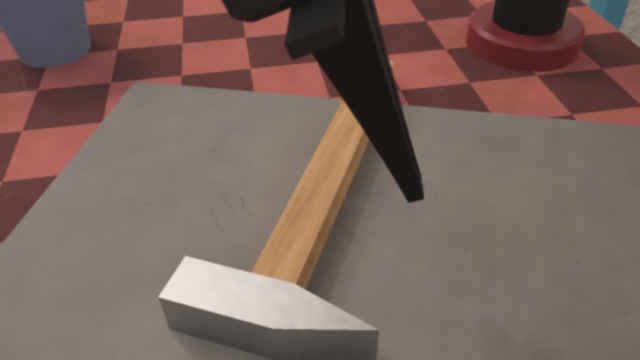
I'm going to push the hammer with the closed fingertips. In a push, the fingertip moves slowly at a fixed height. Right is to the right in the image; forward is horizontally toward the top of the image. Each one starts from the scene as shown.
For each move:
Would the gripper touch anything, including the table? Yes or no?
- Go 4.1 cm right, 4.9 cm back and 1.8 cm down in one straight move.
No
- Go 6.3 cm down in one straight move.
Yes
